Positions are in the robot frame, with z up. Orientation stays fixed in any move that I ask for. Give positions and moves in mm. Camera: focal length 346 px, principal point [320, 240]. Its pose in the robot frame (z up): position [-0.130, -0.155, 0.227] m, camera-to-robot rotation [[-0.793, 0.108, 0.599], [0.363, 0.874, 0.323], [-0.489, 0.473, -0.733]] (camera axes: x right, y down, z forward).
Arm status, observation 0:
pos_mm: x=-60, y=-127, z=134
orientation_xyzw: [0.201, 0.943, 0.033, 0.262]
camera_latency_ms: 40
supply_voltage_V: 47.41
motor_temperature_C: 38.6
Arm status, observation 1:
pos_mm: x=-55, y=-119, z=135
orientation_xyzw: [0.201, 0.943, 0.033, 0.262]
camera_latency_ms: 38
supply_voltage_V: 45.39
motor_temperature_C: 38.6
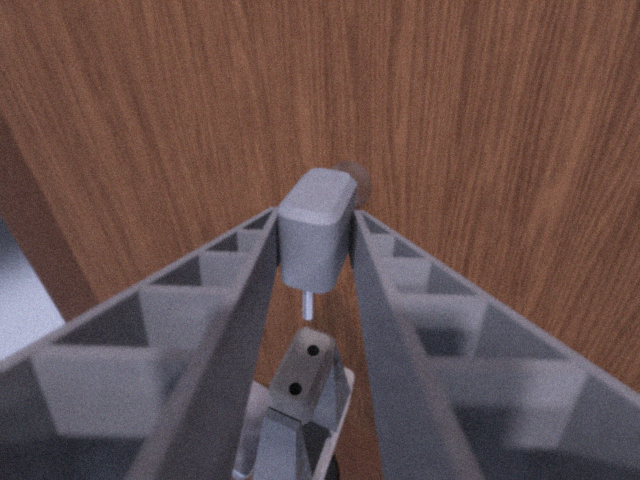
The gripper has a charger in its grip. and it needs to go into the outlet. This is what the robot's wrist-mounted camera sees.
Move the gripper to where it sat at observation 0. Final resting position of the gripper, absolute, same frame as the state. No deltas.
x=-60, y=-127, z=134
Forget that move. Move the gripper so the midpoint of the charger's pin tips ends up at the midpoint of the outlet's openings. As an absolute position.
x=-42, y=-90, z=145
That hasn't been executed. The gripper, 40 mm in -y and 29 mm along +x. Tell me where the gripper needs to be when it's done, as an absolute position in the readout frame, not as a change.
x=-26, y=-159, z=135
